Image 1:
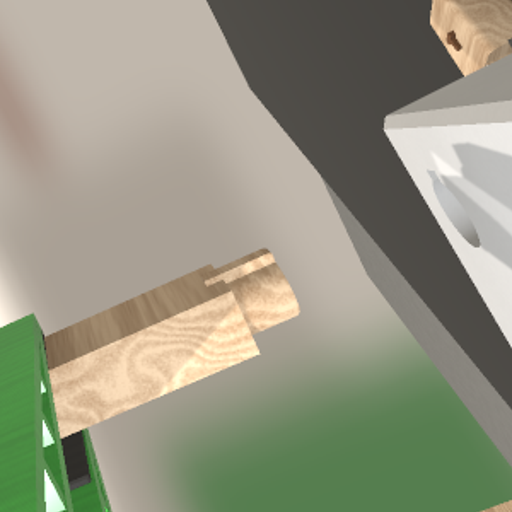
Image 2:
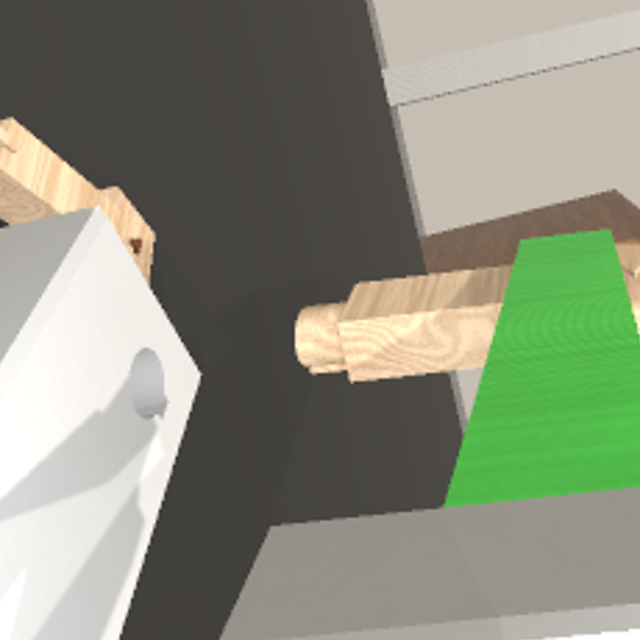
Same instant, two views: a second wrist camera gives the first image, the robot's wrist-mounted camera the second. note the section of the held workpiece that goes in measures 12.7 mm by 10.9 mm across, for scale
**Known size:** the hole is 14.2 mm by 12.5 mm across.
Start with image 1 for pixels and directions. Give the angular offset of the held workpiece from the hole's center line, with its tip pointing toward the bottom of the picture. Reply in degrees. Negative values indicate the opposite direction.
1
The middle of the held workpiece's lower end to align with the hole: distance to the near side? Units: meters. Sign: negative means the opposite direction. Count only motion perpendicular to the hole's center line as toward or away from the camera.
0.0021
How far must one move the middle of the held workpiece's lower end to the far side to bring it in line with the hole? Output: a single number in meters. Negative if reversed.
-0.0021
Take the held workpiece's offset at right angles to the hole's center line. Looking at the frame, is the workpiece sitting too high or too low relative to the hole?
Too high
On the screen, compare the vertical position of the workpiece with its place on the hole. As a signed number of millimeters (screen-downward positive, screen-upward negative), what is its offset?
-1.0 mm
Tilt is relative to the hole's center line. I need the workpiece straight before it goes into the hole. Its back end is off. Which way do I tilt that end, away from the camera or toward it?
Away from the camera.
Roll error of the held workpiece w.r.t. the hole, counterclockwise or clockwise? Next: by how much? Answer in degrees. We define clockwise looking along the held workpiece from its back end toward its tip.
15° clockwise
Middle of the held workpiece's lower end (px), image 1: (284, 285)
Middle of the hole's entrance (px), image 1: (455, 213)
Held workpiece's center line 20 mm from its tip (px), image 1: (178, 330)
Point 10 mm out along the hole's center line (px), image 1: (396, 240)
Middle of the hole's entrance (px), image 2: (147, 382)
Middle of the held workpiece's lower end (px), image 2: (305, 336)
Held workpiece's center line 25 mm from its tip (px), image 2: (434, 321)
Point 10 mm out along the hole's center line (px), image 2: (200, 369)
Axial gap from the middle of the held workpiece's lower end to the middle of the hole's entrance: 0.0293 m
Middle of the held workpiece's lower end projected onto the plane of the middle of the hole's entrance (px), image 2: (152, 374)
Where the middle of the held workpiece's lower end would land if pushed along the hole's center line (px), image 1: (449, 209)
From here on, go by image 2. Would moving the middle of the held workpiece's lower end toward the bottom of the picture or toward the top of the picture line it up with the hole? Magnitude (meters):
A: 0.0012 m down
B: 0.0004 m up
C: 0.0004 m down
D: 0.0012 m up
A
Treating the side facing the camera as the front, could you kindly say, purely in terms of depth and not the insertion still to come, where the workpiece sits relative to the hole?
Behind it
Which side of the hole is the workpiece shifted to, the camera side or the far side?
The far side, 2.0 mm.
